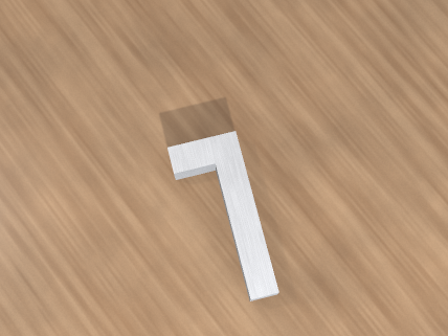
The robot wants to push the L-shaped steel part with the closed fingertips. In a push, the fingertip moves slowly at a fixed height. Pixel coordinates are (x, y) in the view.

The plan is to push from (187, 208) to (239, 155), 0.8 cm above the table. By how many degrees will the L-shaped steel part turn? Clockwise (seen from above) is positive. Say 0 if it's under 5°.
21
